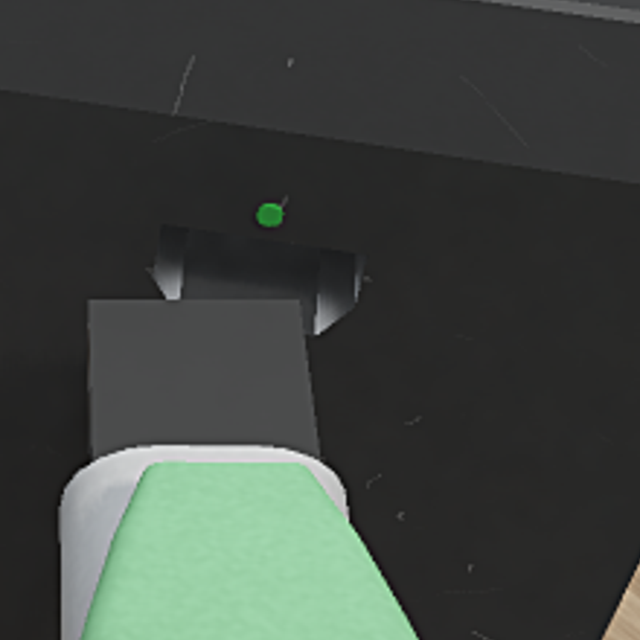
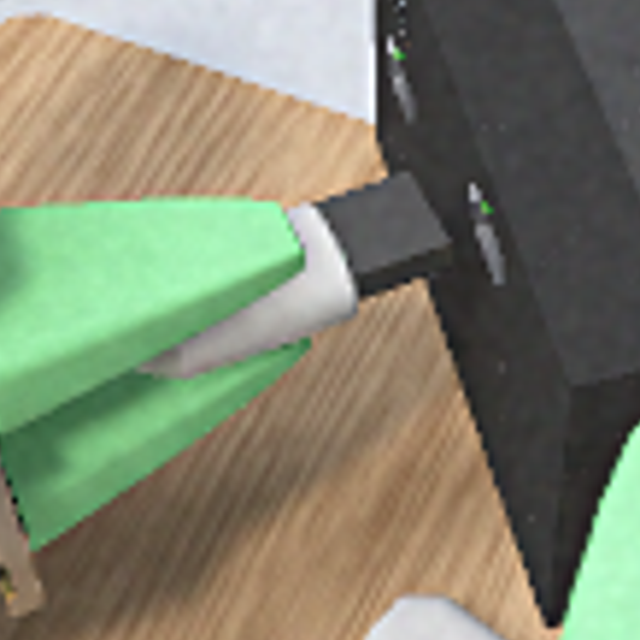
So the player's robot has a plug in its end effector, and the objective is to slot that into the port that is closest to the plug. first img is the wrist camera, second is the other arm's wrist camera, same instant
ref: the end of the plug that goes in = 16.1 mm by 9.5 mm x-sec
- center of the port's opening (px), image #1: (255, 283)
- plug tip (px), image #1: (190, 340)
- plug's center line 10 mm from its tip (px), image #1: (197, 435)
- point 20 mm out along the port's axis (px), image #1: (237, 469)
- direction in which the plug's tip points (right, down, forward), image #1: [0.01, -0.72, 0.70]
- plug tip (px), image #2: (431, 225)
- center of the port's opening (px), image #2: (486, 237)
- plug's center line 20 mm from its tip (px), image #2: (312, 267)
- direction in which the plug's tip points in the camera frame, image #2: [0.90, -0.32, 0.28]
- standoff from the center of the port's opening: 7.6 mm
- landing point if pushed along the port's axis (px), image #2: (478, 214)
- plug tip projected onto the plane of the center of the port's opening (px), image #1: (198, 274)
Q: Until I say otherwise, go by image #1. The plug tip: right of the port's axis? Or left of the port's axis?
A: left
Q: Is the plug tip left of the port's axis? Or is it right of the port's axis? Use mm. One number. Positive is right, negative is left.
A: -4.6
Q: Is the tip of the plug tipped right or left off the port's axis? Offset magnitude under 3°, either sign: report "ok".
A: left
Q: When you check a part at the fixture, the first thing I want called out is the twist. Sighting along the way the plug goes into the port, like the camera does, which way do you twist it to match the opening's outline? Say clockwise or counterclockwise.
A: clockwise
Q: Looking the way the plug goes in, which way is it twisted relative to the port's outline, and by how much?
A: Counterclockwise, 4°
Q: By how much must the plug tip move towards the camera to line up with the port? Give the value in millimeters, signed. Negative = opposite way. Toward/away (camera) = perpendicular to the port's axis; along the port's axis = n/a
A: -0.3
